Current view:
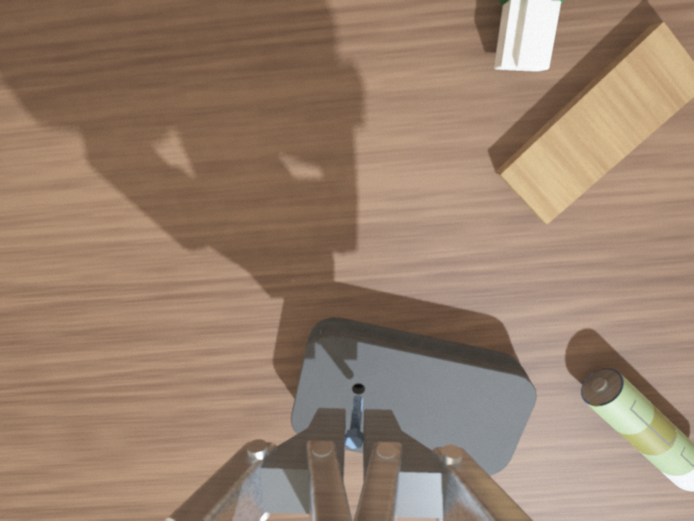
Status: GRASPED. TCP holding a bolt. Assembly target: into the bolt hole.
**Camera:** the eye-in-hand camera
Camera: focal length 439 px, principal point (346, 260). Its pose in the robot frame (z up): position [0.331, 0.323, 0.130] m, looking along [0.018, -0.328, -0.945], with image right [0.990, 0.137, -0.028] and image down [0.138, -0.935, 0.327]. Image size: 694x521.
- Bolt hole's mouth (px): (358, 388)
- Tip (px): (358, 398)
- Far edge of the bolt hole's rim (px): (358, 394)
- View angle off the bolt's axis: 44°
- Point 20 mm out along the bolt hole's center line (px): (358, 433)
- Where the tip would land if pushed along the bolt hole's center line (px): (358, 389)
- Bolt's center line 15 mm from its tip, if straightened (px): (357, 433)

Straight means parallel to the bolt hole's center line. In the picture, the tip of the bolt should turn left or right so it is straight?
left

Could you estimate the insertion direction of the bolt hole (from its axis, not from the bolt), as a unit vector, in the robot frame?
[0.00, 0.00, -1.00]

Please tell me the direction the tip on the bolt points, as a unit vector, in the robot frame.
[0.05, 0.13, -0.99]

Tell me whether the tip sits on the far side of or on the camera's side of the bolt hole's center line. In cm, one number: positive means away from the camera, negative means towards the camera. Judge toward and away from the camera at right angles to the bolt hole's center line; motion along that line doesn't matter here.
0.02

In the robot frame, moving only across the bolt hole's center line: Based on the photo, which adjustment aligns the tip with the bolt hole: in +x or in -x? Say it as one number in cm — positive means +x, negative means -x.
0.01

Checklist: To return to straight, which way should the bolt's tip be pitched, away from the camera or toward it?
The tip should be pitched 7° away from the camera.

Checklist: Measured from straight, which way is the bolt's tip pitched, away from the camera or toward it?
The tip is pitched 7° toward the camera.

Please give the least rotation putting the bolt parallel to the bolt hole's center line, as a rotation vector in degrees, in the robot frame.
[-8, 3, 0]

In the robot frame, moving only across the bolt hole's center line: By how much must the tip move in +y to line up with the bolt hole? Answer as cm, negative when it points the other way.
0.02
